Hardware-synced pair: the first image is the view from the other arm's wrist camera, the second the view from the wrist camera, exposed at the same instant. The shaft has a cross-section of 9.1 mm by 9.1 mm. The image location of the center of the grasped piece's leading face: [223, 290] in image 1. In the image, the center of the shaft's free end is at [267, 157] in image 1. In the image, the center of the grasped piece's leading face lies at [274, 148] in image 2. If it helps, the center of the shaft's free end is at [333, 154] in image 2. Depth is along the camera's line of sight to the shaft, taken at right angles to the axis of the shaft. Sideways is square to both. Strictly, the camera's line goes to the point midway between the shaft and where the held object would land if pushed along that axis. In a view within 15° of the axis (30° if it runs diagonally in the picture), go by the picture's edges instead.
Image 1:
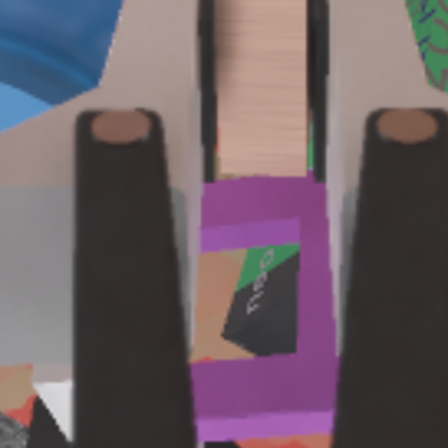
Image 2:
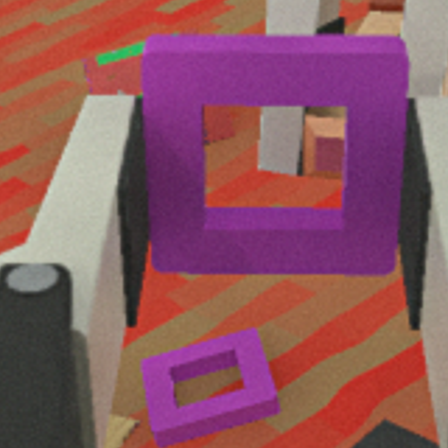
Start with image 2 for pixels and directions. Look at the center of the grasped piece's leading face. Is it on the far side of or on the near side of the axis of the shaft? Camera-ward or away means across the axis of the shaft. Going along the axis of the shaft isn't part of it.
Near side

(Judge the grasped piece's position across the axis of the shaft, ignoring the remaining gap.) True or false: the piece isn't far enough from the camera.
True

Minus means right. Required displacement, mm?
-7.1 mm

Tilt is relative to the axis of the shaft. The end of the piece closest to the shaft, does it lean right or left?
It leans left.

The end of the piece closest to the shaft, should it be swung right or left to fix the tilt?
It should be swung right.
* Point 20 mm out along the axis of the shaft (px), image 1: [269, 273]
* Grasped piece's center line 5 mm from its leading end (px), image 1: [234, 312]
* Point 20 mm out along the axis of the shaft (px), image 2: [302, 212]
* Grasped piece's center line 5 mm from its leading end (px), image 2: [274, 168]
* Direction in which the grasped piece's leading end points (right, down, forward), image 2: [0.02, -0.54, 0.84]
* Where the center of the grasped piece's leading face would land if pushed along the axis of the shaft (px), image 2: [300, 108]
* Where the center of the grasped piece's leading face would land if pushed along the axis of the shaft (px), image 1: [218, 199]

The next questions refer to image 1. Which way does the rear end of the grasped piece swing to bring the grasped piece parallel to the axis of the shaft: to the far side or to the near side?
Near side
